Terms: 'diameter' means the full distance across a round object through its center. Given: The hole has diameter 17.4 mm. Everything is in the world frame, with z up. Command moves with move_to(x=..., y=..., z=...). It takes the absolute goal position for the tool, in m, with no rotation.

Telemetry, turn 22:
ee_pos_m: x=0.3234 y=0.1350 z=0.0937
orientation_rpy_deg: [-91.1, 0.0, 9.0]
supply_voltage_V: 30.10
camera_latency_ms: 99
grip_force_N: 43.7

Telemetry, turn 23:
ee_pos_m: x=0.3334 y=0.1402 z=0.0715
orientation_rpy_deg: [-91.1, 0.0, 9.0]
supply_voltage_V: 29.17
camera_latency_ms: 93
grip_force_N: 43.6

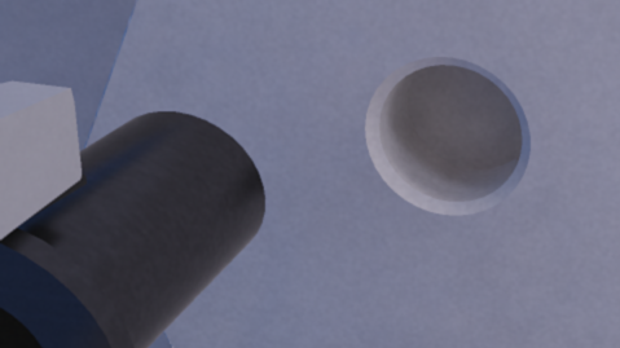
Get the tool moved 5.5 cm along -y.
move_to(x=0.3334, y=0.0852, z=0.0715)
